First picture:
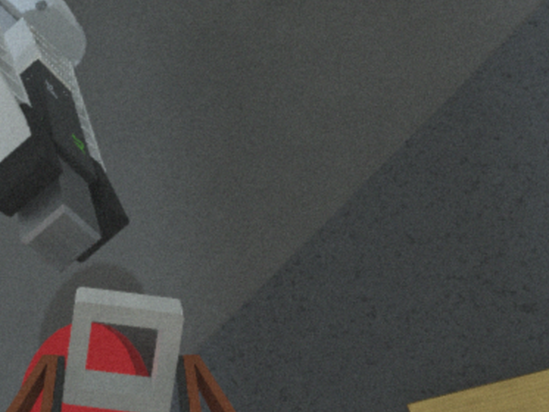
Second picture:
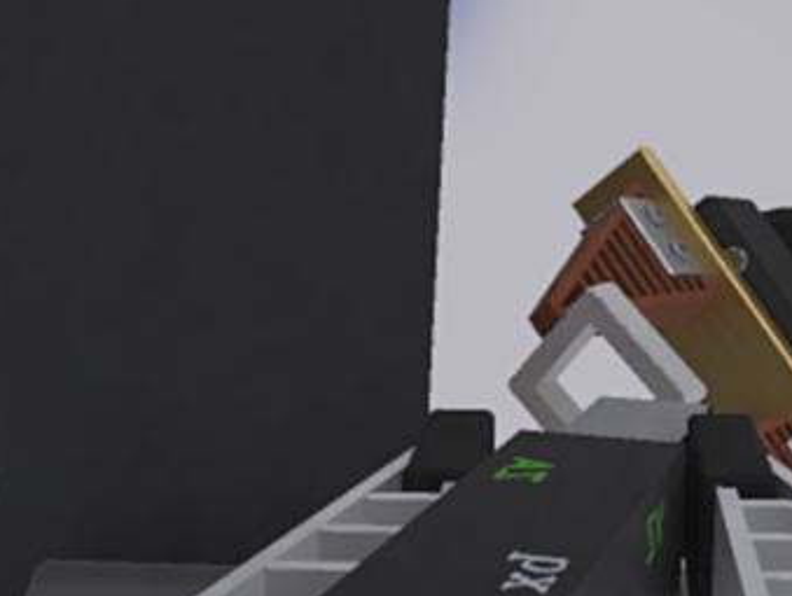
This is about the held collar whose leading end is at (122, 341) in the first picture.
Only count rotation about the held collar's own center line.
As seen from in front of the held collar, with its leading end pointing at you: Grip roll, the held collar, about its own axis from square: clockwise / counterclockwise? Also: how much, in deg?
8° counterclockwise
